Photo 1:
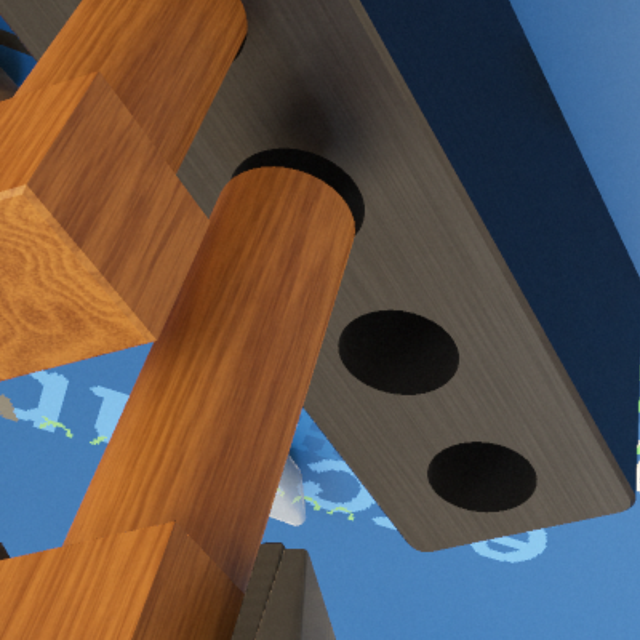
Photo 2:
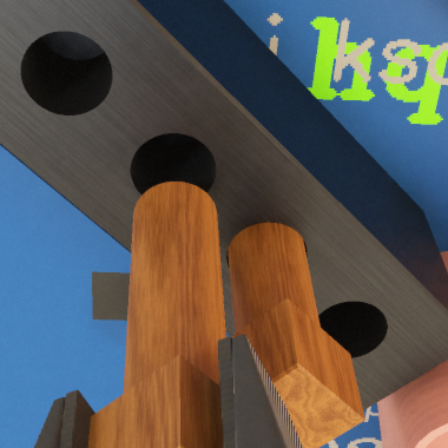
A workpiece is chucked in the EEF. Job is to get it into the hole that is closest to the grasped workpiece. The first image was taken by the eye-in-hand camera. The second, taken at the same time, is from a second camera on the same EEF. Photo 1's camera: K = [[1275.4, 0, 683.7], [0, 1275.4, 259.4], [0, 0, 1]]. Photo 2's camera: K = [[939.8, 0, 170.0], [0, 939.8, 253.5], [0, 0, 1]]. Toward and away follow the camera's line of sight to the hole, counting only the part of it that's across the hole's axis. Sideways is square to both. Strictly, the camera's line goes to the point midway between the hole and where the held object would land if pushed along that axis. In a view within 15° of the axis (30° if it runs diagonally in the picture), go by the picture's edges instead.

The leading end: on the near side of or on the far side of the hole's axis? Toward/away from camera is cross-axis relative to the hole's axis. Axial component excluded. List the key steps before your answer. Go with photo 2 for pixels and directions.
Photo 2: leading end at (175,211), hole at (173,171)
Photo 1: leading end at (290,211), hole at (297,202)
Let g be the gap along the axis, d the offset away from photo 2's camera, and s the offset to the right in photo 2
s ≈ 0.3 mm
In photo 2 it looks 8.4 mm out along the axis: 0.52 g + 0.86 d = 8.4
In photo 1 it looks 1.4 mm out along the axis: 0.66 g - 0.75 d + 0.02 s = 1.4
Solving: g = 7.8 mm, d = 5.0 mm
So: Far side

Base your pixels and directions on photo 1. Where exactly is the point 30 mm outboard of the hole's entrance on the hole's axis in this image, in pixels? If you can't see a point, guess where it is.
(238,360)

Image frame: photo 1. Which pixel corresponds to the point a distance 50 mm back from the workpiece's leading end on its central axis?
(171,527)

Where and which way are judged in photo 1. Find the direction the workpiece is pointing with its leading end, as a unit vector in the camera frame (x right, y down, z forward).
[0.00, -0.65, 0.76]

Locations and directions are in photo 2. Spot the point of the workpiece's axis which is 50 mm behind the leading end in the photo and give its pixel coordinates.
(176,380)

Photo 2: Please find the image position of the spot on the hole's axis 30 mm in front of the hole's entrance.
(173,255)

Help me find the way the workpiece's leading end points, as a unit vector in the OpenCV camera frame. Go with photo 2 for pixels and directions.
[0.00, -0.59, 0.81]

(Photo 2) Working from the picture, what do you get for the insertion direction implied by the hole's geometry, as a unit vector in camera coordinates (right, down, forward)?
[0.00, -0.59, 0.81]

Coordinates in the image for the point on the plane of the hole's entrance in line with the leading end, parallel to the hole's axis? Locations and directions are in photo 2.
(175,191)

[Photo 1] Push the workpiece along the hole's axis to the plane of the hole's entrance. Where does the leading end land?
(303,174)
